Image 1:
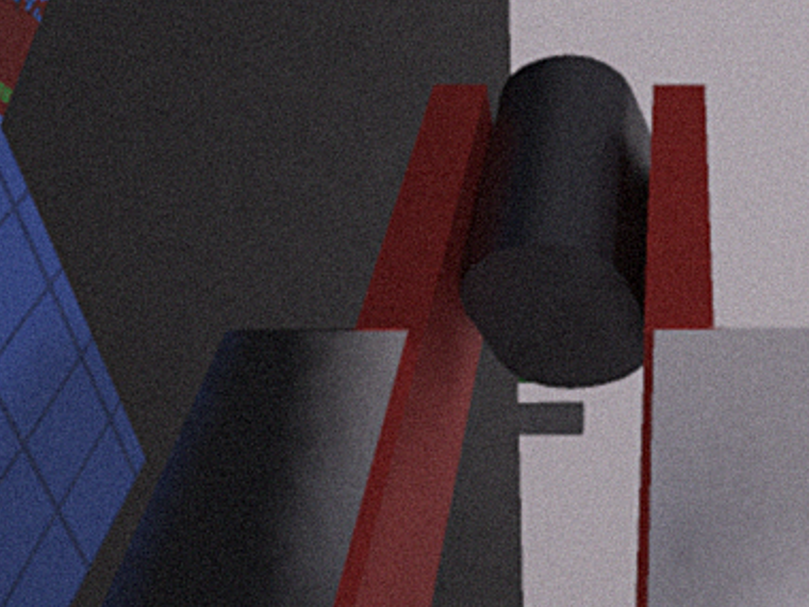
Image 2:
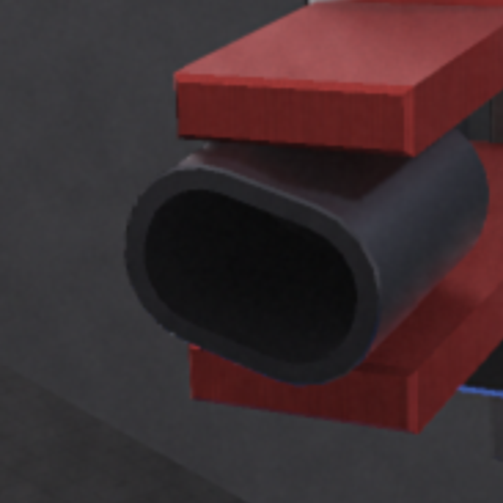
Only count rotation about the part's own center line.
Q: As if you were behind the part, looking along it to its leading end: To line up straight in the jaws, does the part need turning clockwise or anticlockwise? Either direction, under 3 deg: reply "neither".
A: Clockwise
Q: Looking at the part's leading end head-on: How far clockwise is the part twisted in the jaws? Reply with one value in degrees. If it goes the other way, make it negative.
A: 16.6
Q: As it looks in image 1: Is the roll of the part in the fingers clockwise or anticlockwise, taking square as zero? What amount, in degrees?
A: Anticlockwise, 16.6 deg
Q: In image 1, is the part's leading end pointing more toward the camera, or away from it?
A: Away
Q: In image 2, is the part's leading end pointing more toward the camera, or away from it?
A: Toward
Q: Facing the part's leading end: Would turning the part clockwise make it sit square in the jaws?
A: No
